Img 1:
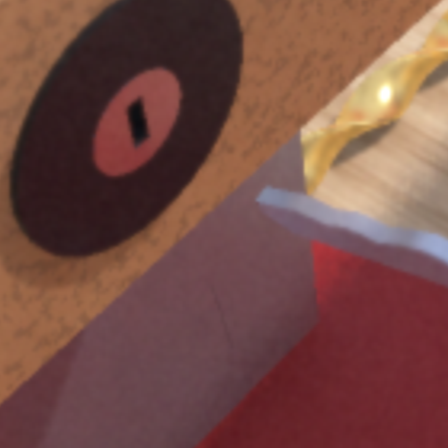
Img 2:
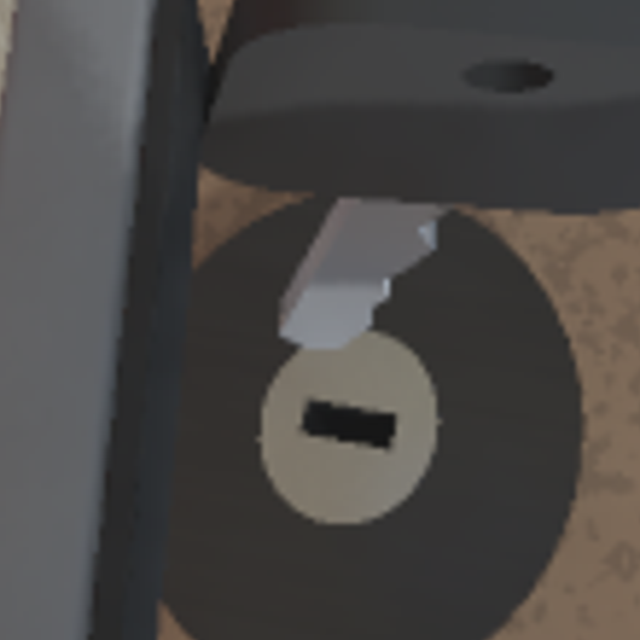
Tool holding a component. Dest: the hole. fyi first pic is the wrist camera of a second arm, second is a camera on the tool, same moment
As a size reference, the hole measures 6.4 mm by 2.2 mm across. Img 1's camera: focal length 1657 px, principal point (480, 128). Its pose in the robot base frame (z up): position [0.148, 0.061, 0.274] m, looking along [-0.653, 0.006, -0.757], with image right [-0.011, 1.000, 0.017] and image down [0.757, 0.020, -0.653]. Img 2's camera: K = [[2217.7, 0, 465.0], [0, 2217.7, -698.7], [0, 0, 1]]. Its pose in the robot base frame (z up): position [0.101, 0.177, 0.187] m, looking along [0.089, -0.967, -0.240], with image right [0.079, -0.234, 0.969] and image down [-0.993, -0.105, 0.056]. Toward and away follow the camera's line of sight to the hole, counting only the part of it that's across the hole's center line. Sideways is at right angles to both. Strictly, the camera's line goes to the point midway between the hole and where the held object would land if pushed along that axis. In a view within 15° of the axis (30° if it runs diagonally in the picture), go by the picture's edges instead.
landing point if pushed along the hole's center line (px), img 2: (372, 420)
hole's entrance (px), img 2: (348, 424)
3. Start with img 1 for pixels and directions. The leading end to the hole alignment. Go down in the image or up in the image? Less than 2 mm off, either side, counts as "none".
none
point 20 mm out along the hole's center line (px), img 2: (289, 323)
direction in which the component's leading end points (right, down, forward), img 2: [-0.21, 0.60, 0.77]
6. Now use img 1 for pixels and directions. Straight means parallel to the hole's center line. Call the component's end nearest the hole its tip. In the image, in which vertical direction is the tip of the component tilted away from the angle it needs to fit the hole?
Down
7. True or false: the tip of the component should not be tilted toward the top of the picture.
False
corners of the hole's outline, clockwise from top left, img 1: (125, 107), (141, 94), (149, 136), (134, 149)
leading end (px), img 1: (264, 200)
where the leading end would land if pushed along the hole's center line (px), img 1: (132, 115)
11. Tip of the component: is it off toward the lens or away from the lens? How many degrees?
Away from the lens, 18.0°
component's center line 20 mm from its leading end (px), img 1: (419, 251)
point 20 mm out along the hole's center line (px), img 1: (288, 218)
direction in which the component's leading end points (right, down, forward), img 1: [-0.76, -0.20, 0.62]
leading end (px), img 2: (322, 333)
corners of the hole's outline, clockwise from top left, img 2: (307, 398), (398, 415), (391, 450), (299, 433)
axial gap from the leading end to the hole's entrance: 17.6 mm
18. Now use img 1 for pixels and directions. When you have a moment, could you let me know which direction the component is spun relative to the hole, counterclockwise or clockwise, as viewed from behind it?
Counterclockwise
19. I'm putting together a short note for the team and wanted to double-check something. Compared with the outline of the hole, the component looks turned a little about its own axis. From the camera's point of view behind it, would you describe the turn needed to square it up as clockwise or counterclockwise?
Clockwise
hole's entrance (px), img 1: (137, 122)
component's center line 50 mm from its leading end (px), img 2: (501, 53)
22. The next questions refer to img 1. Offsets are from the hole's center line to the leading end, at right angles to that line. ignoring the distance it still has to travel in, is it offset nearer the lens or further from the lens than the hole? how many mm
nearer the lens, 1.6 mm
